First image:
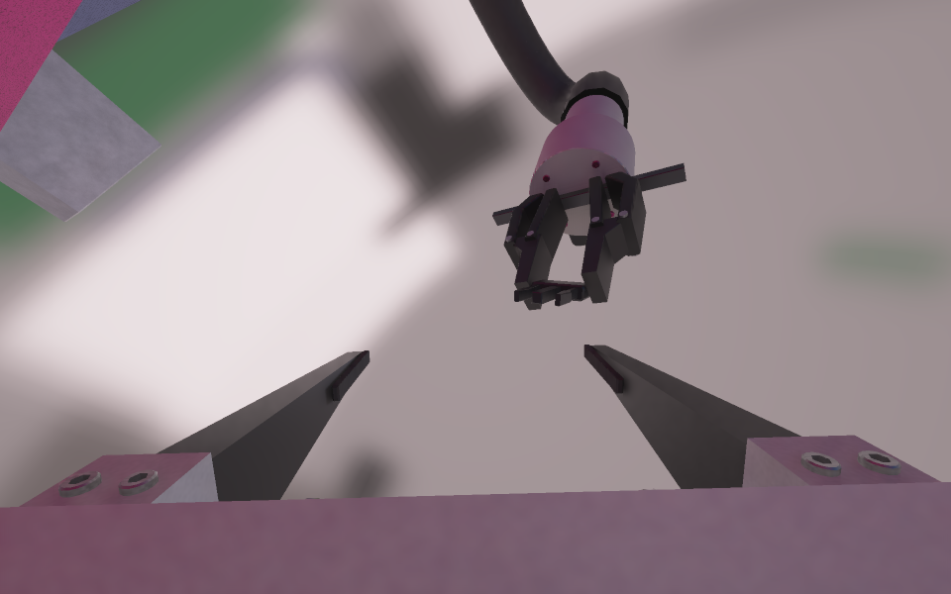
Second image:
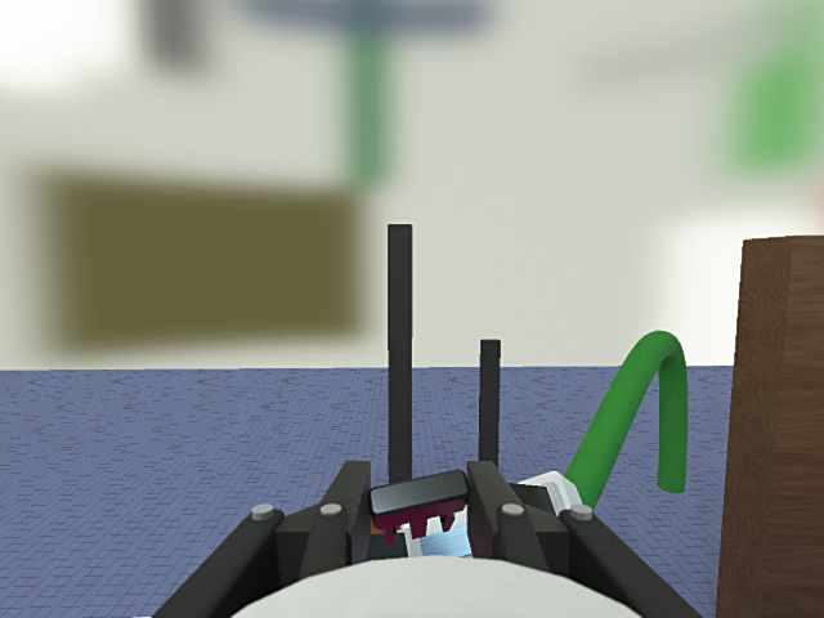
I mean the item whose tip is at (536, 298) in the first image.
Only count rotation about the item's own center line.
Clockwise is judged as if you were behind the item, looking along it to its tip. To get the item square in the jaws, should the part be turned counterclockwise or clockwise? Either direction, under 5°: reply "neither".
Clockwise

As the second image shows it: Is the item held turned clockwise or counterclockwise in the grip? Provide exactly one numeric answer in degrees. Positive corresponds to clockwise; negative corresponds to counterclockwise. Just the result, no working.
-11.9

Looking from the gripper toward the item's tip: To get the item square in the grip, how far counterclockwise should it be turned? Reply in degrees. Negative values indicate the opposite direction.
-11.9
